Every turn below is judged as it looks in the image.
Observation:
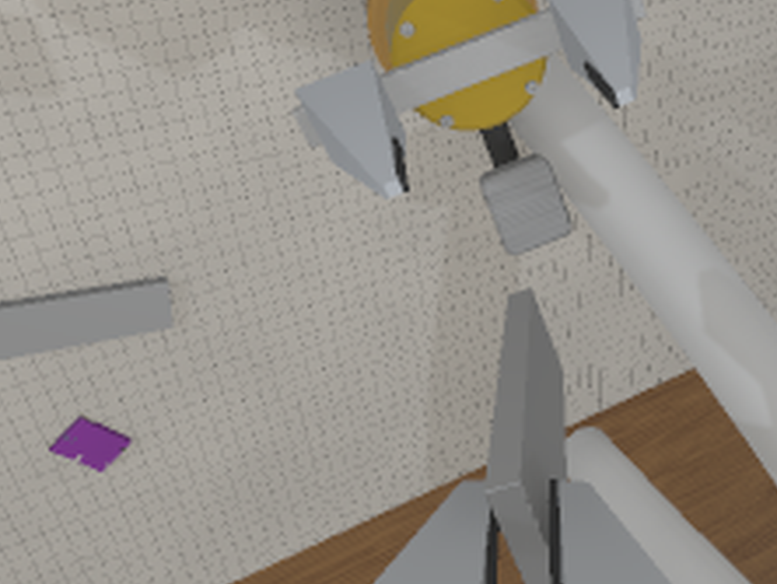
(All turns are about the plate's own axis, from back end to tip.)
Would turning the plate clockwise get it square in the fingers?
yes
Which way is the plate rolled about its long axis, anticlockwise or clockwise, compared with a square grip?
anticlockwise
